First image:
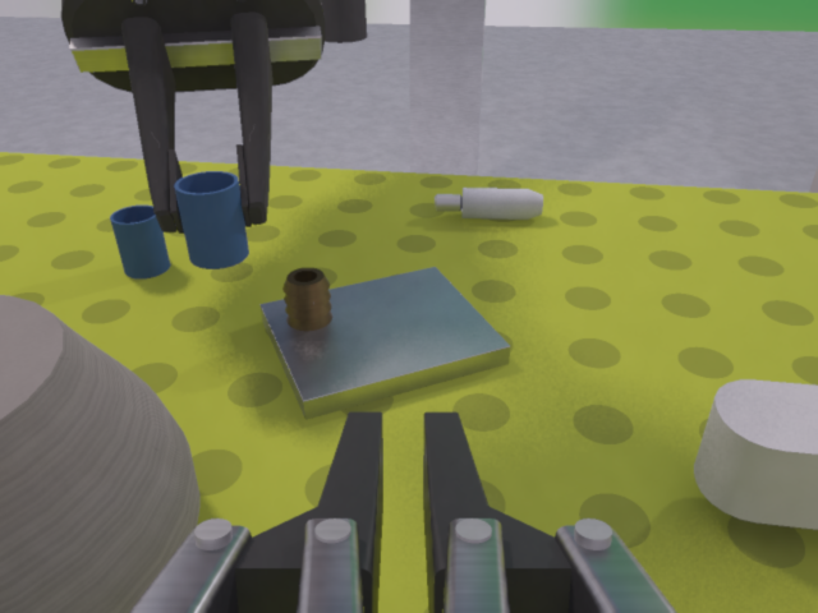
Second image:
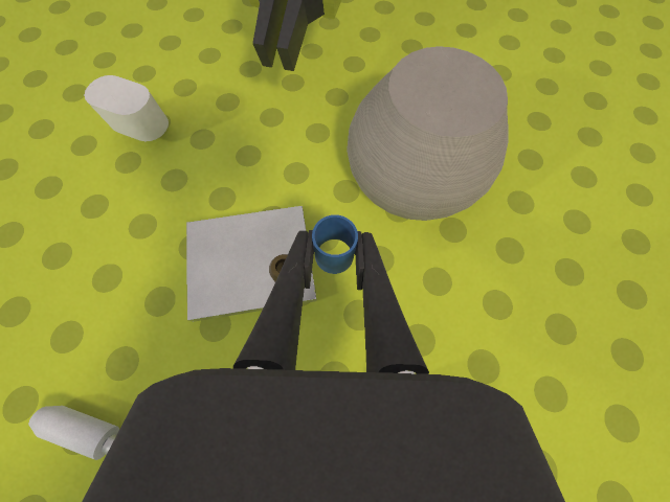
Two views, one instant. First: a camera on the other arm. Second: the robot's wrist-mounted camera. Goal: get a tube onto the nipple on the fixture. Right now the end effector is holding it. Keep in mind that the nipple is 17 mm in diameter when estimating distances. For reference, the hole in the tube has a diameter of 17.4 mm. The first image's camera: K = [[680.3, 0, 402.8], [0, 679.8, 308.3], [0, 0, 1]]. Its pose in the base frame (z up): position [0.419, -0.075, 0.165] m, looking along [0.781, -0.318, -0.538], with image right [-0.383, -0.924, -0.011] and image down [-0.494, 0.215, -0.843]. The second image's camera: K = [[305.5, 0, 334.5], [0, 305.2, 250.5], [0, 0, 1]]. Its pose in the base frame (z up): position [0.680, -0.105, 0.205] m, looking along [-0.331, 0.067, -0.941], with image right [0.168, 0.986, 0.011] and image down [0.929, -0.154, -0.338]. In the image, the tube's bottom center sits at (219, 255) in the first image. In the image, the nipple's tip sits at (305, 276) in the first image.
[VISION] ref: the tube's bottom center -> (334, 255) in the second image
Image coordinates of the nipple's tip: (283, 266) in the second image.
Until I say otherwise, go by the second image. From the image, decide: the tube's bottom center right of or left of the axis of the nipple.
right
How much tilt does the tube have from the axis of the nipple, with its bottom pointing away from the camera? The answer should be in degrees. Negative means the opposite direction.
0
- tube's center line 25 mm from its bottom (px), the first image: (207, 186)
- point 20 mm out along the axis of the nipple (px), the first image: (300, 225)
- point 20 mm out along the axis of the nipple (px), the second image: (276, 254)
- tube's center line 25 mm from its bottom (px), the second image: (335, 236)
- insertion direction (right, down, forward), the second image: [-0.01, 0.34, 0.94]
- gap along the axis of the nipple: 12.9 mm
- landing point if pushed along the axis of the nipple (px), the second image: (334, 263)
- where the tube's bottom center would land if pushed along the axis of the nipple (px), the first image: (225, 288)
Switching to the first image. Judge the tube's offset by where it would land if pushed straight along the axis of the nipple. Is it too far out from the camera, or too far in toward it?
Too far in toward the camera, 1.6 mm.
